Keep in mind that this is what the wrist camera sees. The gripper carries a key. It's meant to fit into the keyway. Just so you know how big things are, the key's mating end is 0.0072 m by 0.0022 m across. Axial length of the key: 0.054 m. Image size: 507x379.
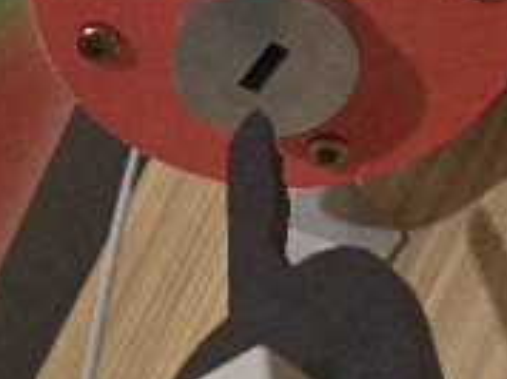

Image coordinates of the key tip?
(256, 119)
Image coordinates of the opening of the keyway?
(264, 67)
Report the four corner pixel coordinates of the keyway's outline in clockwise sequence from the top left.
(271, 40), (291, 50), (257, 93), (237, 84)
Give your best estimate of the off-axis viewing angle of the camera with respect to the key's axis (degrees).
33°
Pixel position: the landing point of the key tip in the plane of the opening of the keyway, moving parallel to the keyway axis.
(258, 75)
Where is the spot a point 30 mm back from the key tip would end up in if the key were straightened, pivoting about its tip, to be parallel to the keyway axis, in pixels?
(244, 372)
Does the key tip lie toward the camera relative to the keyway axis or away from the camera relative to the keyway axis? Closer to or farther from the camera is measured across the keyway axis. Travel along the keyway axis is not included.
away
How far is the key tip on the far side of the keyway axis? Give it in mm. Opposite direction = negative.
+1
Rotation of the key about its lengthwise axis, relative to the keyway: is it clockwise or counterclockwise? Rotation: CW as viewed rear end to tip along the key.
clockwise
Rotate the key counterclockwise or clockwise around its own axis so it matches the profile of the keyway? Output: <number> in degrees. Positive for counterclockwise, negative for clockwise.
+17
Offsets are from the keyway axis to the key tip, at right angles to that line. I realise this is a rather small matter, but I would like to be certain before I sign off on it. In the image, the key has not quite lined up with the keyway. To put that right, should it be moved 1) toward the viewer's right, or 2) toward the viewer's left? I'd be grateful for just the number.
1
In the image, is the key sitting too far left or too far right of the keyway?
Left
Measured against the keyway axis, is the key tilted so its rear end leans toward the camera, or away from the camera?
toward
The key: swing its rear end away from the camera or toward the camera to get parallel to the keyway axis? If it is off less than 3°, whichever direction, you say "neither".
away
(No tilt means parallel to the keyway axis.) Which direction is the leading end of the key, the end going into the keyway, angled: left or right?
left
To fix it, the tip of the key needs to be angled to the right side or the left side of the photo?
It needs to be angled to the right side.
